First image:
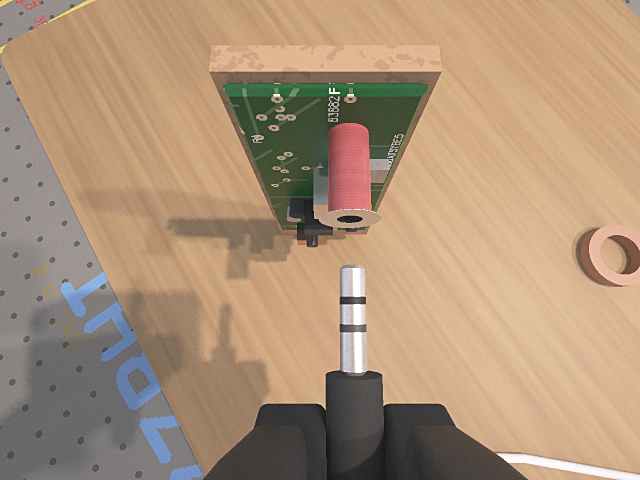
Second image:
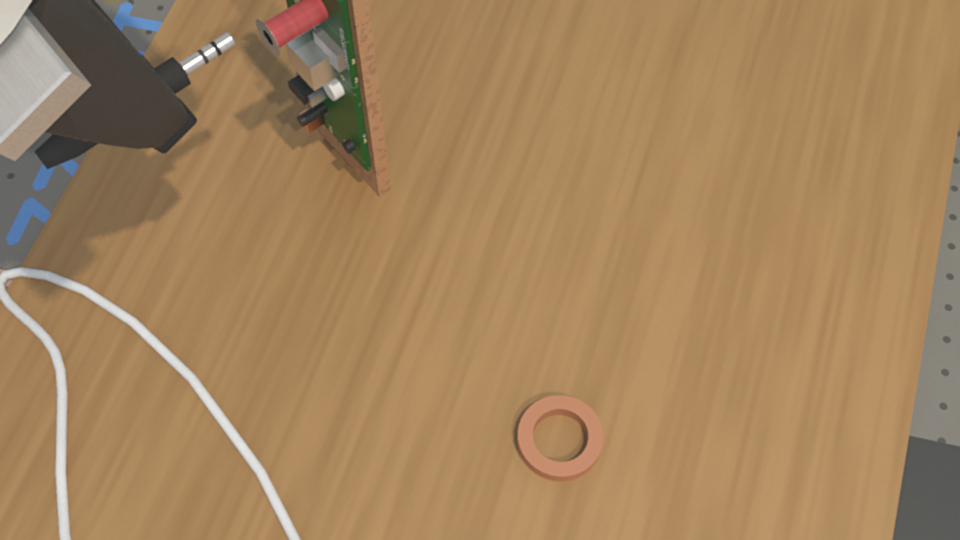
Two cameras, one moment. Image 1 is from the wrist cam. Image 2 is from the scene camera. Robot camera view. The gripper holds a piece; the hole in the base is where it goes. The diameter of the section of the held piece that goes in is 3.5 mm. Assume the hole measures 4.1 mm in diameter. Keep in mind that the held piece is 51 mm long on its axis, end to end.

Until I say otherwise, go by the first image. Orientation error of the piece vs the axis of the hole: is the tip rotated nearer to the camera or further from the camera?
nearer
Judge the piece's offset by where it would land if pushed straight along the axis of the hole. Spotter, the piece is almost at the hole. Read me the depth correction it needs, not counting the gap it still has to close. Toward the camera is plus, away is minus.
-6.1 mm
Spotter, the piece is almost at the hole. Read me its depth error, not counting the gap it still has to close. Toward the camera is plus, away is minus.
+6.1 mm
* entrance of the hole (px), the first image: (349, 219)
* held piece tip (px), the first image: (352, 265)
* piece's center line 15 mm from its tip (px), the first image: (353, 382)
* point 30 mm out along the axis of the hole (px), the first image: (353, 427)
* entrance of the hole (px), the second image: (268, 37)
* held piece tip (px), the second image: (232, 37)
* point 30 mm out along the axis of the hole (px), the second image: (159, 102)
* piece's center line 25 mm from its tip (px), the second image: (140, 96)
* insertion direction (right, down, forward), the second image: [0.77, -0.56, 0.30]
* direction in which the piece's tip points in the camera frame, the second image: [0.77, -0.58, 0.26]
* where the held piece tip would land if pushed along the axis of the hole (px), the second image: (263, 19)
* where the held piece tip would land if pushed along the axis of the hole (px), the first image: (350, 206)
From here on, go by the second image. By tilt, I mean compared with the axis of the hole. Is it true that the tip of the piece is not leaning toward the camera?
No
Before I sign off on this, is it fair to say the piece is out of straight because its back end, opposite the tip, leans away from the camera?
Yes
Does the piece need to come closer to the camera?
No.
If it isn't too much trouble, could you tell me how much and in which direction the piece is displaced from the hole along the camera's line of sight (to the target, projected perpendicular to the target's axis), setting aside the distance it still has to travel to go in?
4.6 mm toward the camera
